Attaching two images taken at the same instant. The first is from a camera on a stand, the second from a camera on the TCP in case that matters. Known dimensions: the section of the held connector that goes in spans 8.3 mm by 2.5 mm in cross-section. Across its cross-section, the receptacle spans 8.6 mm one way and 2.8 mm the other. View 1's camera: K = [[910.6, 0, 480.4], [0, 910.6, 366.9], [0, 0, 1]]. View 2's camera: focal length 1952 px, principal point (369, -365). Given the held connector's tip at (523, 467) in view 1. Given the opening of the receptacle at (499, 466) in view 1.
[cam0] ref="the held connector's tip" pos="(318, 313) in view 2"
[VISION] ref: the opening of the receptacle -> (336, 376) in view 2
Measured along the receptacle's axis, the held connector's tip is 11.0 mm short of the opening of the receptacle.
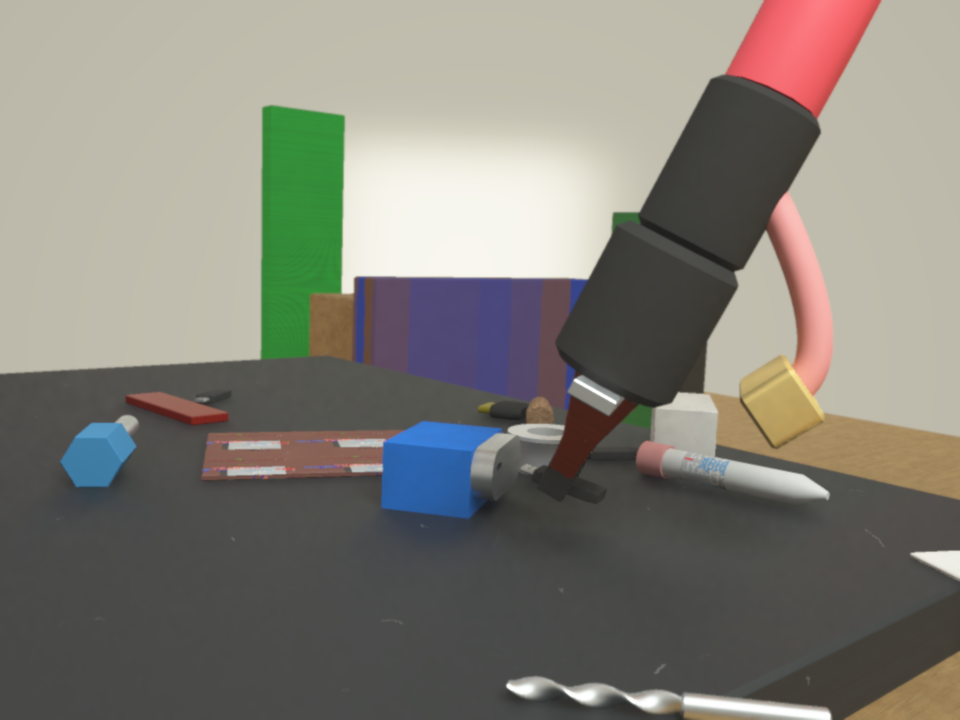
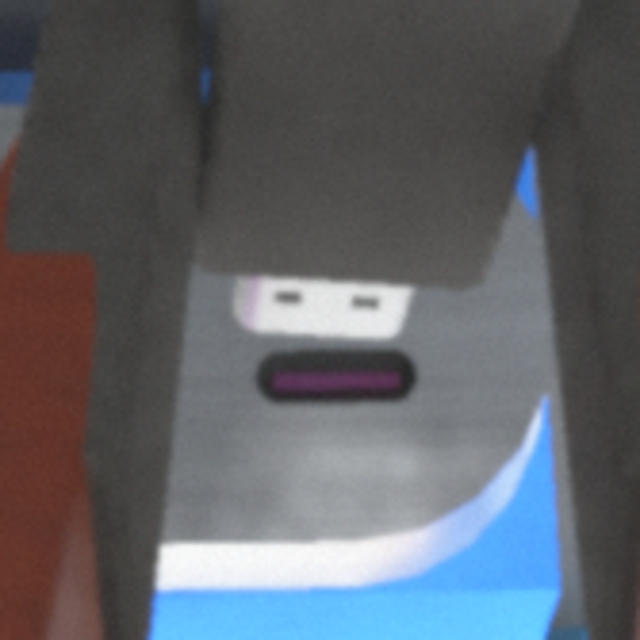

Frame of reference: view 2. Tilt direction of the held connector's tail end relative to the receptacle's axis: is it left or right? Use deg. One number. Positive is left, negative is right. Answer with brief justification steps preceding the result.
Tip at (318, 313)
20 mm back along its center line: (378, 59)
If it were straight, that would be at (308, 148)
The difference has a component of 75.6 px right
At about 24.27 px/mm, that's 75.6 / 24.27 = 3.1 mm
Its tail end leans asin(3.1 / 20) = 9° that way, so its tip points left
=> -9

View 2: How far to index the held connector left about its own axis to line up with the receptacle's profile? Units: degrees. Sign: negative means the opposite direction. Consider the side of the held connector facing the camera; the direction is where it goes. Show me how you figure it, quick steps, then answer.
Across its tip, its midline runs from (234, 308) to (401, 318)
Matched to the receptacle, that would run from (234, 309) to (401, 317)
So it's rolled about 1° left
=> -1

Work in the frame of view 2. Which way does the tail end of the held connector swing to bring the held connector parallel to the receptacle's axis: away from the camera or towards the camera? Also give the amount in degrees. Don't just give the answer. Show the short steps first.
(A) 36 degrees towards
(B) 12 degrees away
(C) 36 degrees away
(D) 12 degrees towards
Tip at (318, 313)
20 mm back along its center line: (378, 59)
If it were straight, that would be at (308, 148)
The difference has a component of 90.7 px away from the camera
At about 22.78 px/mm, that's 90.7 / 22.78 = 4.0 mm
Its tail end leans asin(4.0 / 20) = 12° that way, so its tip points towards the camera
=> D

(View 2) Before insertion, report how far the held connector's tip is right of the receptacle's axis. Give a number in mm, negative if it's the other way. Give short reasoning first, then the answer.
Tip at (318, 313), receptacle at (336, 376)
Gap along the axis ≈ 11.0 mm
Pushed straight in, it lands at (322, 383)
Its miss has a component of 14.4 px left
Scale that way ≈ 18.85 px/mm
Offset = 14.4 / 18.85 = 0.8 mm
=> -0.8
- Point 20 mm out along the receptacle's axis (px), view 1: (542, 470)
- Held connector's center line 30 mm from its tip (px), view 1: (584, 490)
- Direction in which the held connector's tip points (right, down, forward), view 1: [-0.88, -0.29, 0.37]
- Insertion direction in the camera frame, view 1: [-0.96, -0.07, 0.27]
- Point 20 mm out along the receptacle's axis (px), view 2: (330, 239)
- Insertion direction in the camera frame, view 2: [0.00, 0.61, 0.79]
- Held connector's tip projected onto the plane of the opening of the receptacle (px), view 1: (499, 465)

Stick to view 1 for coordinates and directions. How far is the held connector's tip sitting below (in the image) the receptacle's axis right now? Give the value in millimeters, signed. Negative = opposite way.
-0.5
